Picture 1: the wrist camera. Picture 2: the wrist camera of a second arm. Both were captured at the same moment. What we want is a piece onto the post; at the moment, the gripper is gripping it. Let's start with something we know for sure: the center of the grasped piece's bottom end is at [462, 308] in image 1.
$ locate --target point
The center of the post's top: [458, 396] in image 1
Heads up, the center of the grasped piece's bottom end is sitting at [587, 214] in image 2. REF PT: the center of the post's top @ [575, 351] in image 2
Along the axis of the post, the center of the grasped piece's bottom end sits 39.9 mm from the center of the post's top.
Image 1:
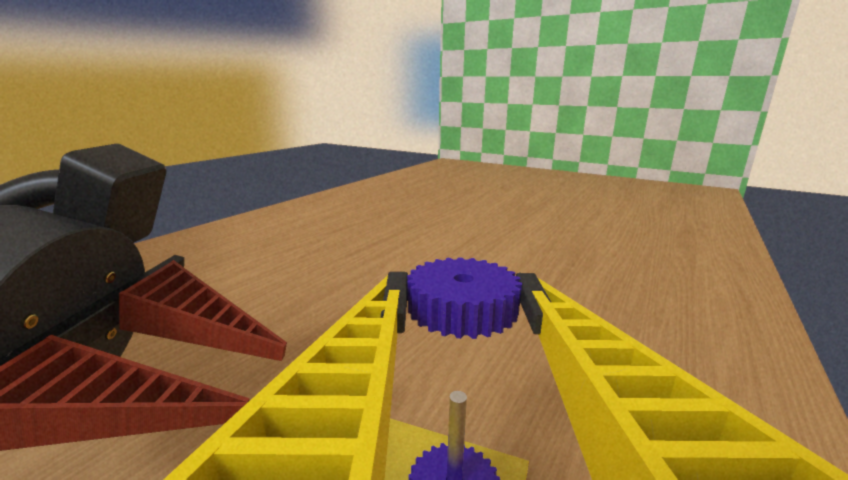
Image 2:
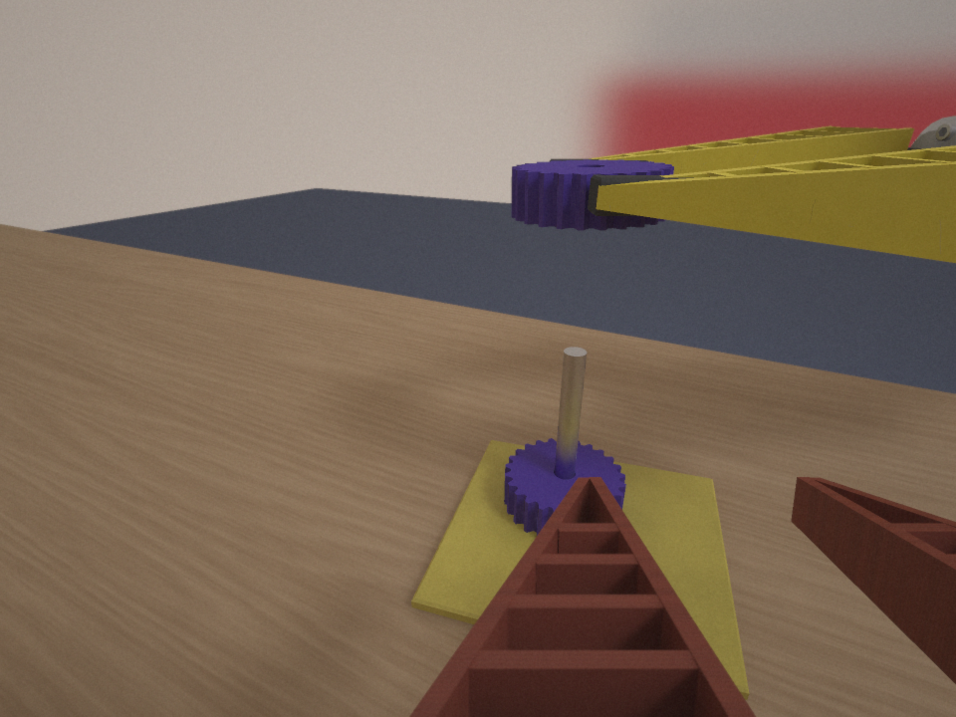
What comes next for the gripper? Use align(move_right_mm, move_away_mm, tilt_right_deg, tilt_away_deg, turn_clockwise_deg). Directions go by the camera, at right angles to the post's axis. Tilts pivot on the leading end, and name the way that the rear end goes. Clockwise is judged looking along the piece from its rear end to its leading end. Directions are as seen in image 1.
align(0.0, 0.0, 0, -1, 0)
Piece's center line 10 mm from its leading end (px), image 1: [463, 283]
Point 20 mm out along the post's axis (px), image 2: [581, 287]
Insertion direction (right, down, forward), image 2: [0.00, 0.90, 0.43]
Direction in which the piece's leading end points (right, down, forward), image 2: [0.02, 0.90, 0.43]
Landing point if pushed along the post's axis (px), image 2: [575, 351]
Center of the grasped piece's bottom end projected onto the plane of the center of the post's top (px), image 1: [458, 396]

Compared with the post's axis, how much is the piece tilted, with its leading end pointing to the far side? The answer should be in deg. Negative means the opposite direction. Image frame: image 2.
0
